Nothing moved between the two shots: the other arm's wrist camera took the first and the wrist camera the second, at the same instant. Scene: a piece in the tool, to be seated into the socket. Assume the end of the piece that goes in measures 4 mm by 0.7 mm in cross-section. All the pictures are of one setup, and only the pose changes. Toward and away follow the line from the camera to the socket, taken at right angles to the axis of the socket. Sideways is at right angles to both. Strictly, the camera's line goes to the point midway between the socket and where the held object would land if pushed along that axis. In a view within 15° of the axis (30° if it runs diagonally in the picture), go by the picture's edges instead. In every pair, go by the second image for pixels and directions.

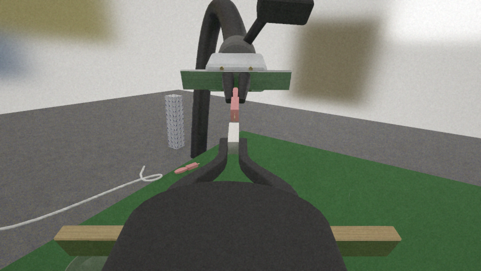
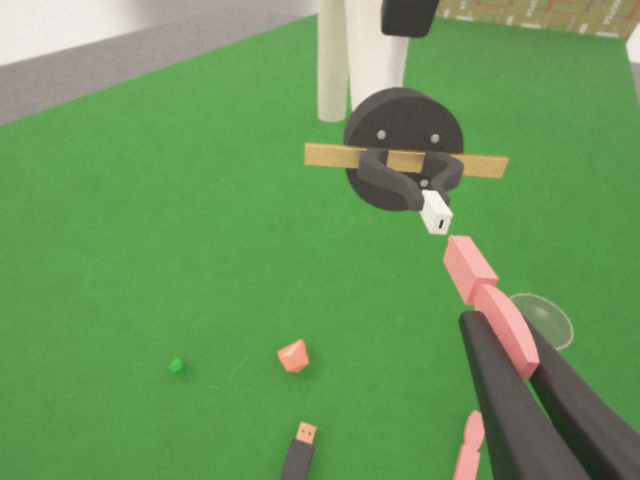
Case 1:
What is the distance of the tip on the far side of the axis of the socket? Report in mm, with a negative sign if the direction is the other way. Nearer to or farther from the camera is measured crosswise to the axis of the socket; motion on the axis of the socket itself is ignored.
0

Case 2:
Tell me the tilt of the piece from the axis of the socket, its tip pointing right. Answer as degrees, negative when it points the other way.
0

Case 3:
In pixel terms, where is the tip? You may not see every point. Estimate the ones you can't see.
(449, 238)

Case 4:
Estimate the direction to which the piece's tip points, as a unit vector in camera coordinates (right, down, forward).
[0.04, -0.52, 0.85]

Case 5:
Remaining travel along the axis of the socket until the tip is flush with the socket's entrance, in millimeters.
12 mm

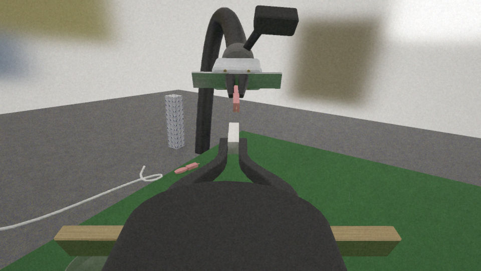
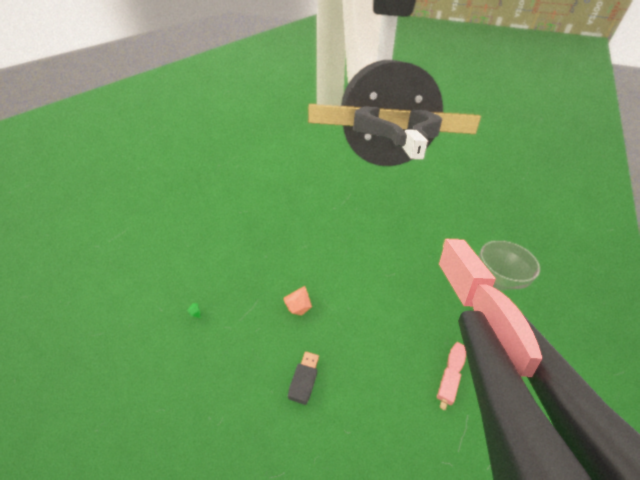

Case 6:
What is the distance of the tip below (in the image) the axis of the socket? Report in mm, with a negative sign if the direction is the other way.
20

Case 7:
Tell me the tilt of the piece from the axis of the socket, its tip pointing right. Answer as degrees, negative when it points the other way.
-1

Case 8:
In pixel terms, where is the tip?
(444, 242)

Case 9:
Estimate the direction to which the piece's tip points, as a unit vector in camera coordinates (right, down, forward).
[0.00, -0.48, 0.88]

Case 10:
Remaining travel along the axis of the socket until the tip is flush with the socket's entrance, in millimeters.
65 mm

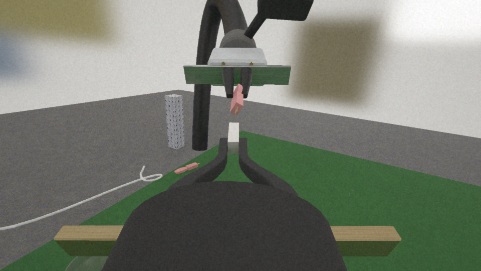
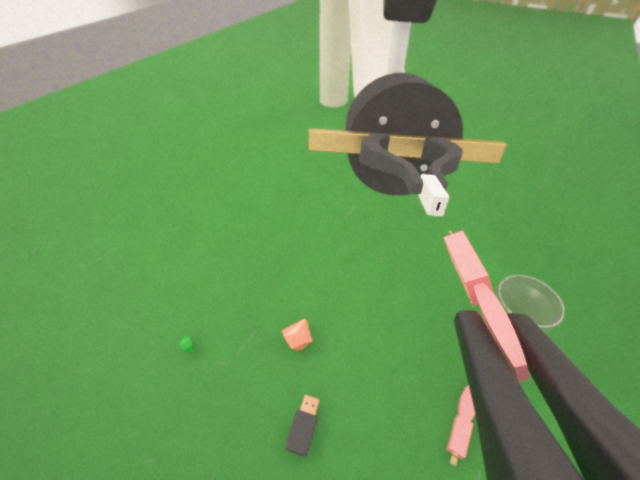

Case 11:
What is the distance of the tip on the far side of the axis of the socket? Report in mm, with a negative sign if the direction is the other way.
-1

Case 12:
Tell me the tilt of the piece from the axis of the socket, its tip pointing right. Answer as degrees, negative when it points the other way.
1

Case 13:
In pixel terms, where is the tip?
(451, 234)

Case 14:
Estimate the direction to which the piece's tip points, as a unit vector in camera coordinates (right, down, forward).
[0.06, -0.56, 0.83]

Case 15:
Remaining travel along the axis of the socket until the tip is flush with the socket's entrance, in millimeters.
24 mm

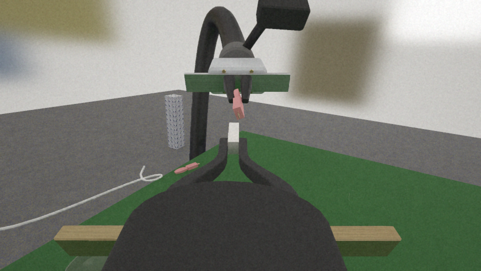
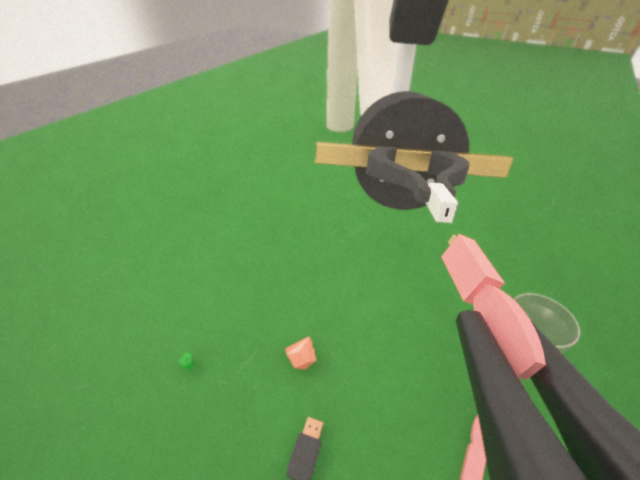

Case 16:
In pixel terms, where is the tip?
(451, 238)

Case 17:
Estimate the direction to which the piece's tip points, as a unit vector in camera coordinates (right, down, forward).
[0.04, -0.52, 0.85]

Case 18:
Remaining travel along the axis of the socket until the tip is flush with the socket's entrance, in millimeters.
21 mm

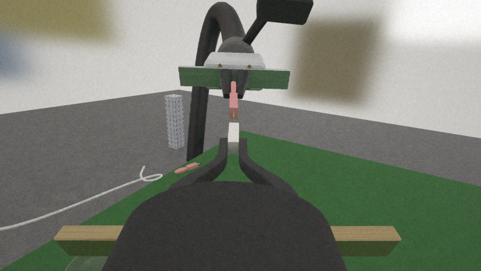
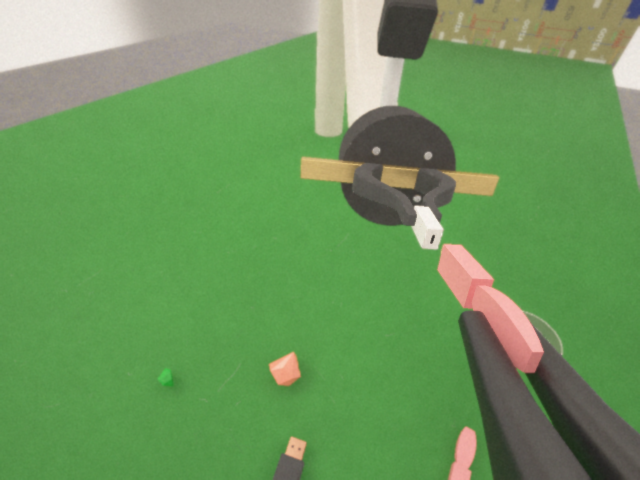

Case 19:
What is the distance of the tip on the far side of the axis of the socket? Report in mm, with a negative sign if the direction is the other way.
-1

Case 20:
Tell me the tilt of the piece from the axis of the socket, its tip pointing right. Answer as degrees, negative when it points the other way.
-5

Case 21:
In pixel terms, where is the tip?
(442, 249)

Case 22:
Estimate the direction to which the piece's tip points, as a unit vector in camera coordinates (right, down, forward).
[0.00, -0.41, 0.91]

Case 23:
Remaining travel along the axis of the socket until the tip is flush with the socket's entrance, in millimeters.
11 mm
